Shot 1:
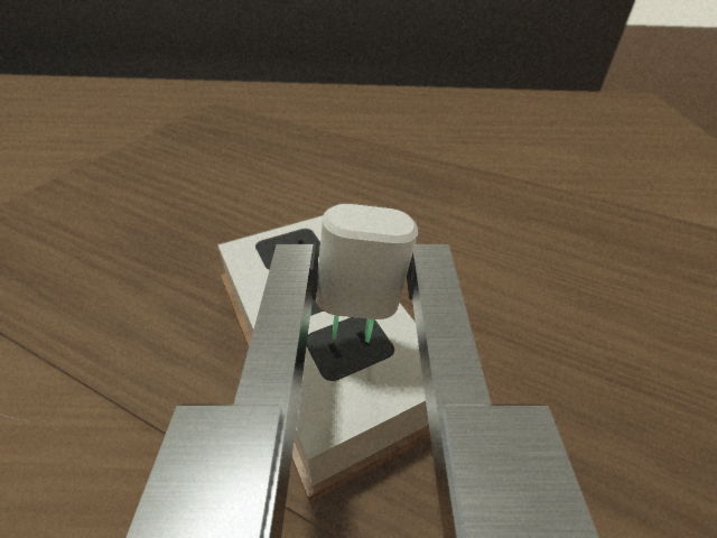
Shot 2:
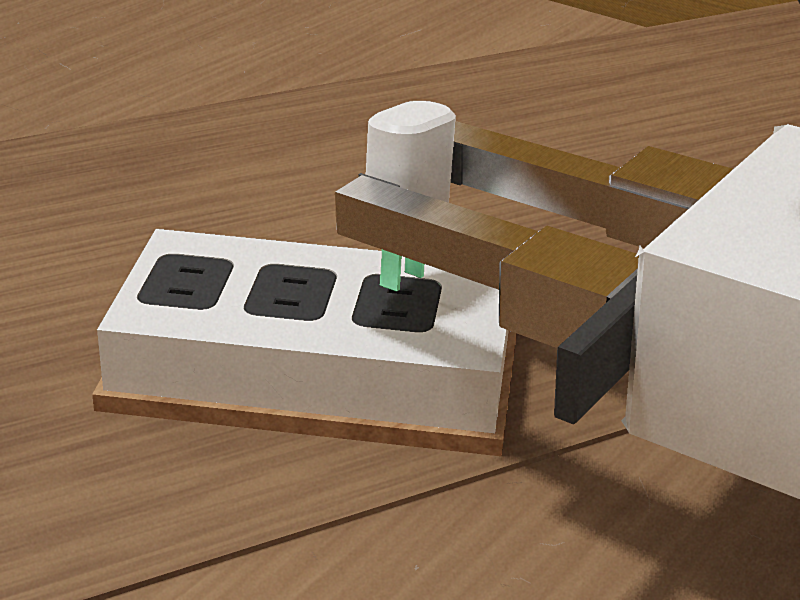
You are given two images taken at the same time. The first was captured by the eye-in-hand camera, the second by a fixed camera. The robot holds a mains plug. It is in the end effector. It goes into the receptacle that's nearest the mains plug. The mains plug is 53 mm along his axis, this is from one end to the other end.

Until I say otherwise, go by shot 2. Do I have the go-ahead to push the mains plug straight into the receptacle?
No. Swing the mains plug's back end 7 degrees to the near side, pivoting on its leading end. Roll it 28 degrees counterclockwise, as seen from its back end. Move the mains plug 1 mm left. Then push it straight in.
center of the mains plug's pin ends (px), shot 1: [350, 334]
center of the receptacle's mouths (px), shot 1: [349, 344]
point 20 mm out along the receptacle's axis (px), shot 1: [349, 310]
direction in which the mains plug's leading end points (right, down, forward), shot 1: [-0.14, 0.77, 0.62]
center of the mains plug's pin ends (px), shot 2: [401, 281]
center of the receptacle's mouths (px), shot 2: [397, 302]
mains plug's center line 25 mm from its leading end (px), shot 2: [406, 204]
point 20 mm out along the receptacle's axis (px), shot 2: [399, 245]
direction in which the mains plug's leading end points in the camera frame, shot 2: [-0.06, 0.90, 0.43]
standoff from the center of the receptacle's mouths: 7 mm
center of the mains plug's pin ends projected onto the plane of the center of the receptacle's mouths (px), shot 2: [401, 302]
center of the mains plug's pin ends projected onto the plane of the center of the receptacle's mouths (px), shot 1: [350, 346]
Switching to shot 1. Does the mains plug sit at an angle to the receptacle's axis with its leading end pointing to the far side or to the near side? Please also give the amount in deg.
3 degrees to the near side
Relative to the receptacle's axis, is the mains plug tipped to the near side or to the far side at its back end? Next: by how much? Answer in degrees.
3 degrees to the far side
